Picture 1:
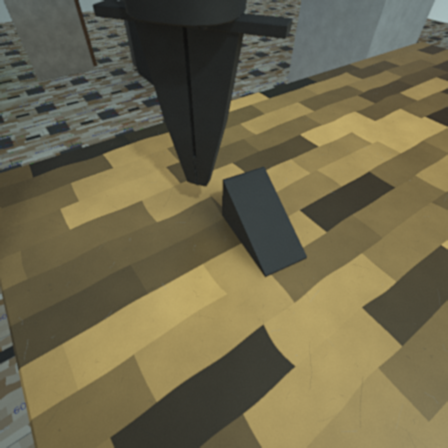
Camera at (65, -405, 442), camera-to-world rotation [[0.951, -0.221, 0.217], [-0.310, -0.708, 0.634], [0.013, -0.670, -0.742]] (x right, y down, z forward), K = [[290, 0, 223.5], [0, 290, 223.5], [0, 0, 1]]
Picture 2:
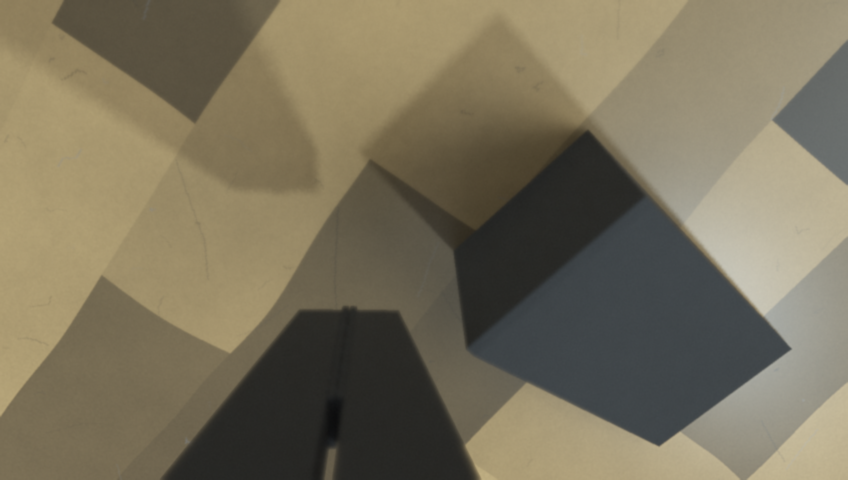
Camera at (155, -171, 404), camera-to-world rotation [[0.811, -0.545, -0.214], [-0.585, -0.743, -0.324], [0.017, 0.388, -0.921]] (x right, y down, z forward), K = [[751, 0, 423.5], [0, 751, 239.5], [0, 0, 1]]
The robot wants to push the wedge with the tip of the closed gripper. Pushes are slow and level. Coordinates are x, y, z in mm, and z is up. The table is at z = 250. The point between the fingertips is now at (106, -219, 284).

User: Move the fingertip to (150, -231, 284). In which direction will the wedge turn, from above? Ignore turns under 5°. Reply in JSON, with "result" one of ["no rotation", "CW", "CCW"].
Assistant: {"result": "CW"}
